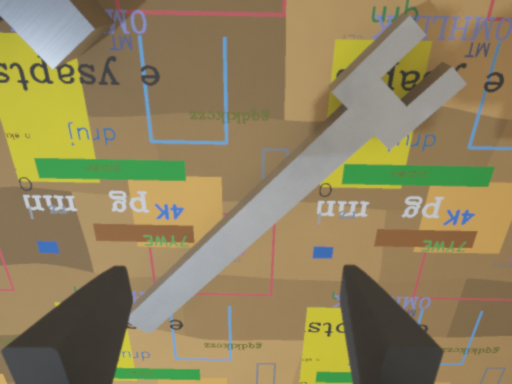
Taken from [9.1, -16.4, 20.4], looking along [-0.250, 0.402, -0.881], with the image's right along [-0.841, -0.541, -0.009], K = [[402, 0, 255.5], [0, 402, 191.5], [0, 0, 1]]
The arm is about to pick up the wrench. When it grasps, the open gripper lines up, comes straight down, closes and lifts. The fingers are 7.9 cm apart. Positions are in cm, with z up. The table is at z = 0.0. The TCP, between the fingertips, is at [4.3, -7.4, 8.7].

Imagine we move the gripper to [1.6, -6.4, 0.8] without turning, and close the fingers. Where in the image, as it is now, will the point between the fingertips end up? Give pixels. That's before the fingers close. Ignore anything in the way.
[274, 220]

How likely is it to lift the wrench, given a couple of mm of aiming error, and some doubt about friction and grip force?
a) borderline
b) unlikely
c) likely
b
